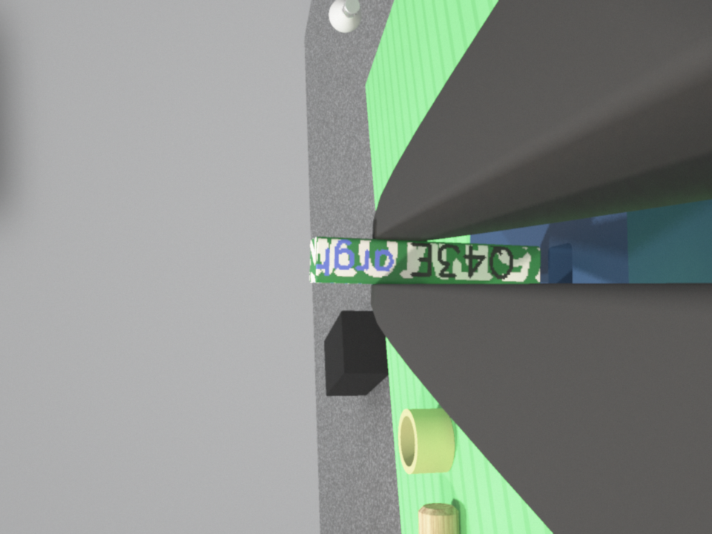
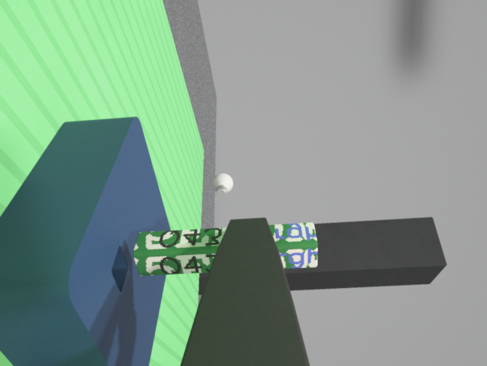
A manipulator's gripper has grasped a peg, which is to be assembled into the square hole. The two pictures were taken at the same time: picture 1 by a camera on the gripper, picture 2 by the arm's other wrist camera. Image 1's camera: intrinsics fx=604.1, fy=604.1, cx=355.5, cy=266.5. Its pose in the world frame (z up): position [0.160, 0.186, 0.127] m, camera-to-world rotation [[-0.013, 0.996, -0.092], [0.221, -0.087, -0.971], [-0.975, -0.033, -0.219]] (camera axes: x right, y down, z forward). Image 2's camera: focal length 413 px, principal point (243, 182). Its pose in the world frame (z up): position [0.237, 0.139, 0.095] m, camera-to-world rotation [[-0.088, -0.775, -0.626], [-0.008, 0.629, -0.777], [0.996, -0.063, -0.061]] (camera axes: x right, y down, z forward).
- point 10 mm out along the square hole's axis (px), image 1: (519, 265)
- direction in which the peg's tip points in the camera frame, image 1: [0.98, 0.03, 0.22]
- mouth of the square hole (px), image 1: (559, 266)
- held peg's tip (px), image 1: (530, 267)

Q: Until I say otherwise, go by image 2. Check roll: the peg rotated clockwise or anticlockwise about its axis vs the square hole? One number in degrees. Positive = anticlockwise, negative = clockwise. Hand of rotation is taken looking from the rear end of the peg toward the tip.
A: -3.5
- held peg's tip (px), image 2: (139, 254)
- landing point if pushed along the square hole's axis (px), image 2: (124, 254)
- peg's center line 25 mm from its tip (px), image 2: (223, 249)
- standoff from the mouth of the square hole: 4.5 mm
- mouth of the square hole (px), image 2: (120, 268)
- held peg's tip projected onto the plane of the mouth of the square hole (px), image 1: (547, 268)
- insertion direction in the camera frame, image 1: [0.98, 0.03, 0.22]
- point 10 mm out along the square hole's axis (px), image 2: (154, 266)

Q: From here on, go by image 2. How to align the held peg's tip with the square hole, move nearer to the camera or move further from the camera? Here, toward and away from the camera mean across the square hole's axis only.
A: nearer

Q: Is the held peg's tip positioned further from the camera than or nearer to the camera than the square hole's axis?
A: further
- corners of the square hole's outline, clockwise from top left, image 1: (547, 247), (571, 242), (572, 287), (548, 289)
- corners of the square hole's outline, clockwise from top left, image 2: (119, 243), (128, 266), (121, 294), (110, 271)

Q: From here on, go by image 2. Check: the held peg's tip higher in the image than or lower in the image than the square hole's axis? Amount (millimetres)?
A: 3.9 mm higher
